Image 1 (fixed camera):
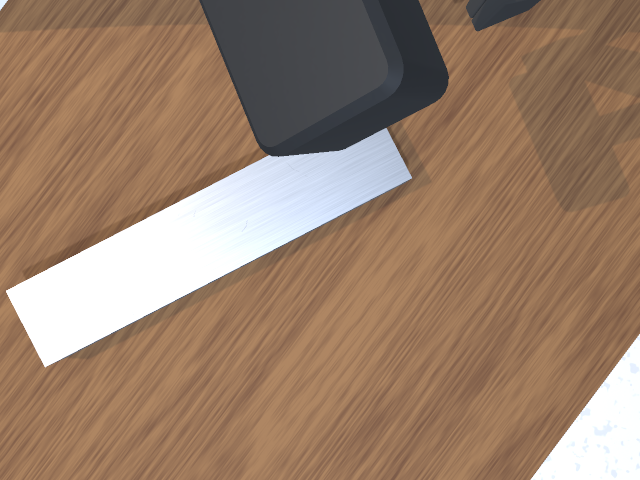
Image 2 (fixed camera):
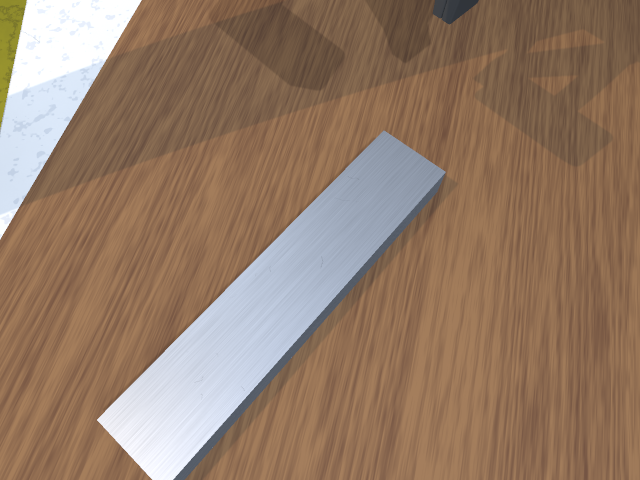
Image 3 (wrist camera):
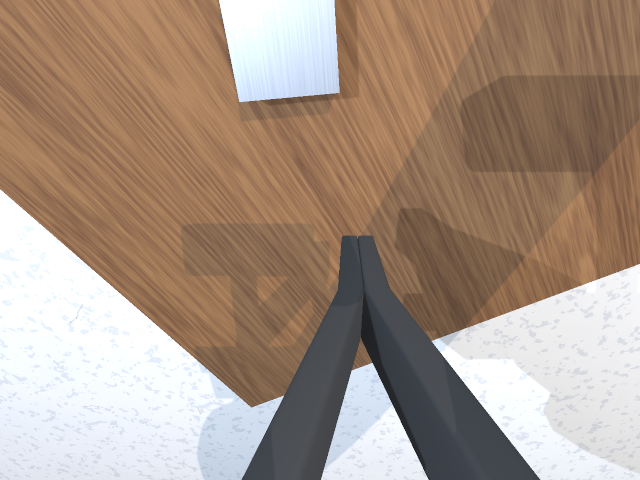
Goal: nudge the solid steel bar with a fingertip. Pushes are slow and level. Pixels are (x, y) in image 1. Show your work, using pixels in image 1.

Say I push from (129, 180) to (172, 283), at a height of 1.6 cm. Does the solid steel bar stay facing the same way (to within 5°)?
Center of mass: (213, 234)
Looking along the push, its line passes 2.5 cm right of the center of mass.
Pushing on the right turns it counterclockwise.
Answer: No.
